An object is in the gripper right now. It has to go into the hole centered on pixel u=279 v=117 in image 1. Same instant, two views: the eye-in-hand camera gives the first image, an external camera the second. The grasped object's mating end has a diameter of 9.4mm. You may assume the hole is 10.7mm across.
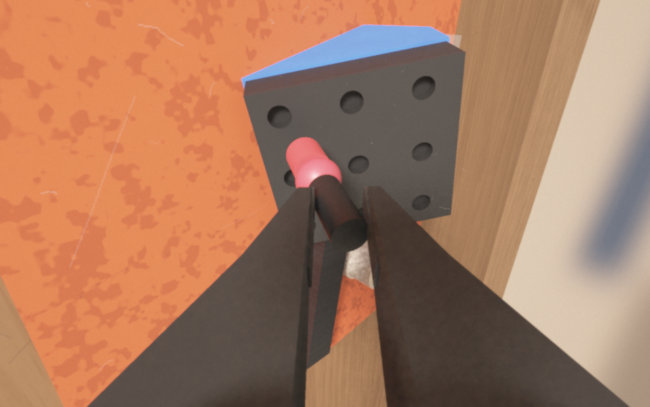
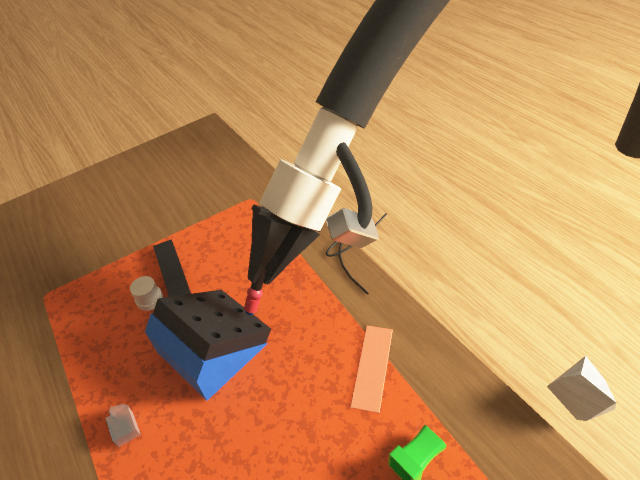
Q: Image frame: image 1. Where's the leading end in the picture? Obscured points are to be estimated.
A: (300, 148)
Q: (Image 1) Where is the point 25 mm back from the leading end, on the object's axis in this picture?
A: (316, 176)
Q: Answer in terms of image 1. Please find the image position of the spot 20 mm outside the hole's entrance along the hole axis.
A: (281, 137)
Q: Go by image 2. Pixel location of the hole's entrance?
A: (257, 325)
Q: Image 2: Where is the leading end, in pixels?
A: (249, 313)
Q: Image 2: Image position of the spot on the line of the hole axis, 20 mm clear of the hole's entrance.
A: (263, 310)
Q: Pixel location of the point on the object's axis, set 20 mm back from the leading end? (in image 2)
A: (253, 298)
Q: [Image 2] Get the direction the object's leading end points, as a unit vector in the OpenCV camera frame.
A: [-0.28, 0.87, 0.42]
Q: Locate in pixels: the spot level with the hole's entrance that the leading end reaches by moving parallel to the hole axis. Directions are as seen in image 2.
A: (246, 320)
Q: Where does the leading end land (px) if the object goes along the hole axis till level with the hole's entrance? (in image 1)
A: (299, 138)
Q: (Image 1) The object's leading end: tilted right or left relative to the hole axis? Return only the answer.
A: left
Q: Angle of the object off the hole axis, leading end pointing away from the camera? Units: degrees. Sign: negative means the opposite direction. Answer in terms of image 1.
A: 2
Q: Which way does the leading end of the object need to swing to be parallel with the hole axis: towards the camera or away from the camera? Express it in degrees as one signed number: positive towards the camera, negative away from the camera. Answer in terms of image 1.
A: 2
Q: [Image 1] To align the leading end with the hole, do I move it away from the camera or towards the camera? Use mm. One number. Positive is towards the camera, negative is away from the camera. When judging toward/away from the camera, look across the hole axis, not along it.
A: 11.2
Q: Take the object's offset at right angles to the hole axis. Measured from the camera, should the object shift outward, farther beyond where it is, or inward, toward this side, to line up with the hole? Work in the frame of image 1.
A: Inward
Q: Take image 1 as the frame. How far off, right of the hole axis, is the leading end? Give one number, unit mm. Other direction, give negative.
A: 7.5
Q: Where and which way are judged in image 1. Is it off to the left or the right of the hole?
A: right
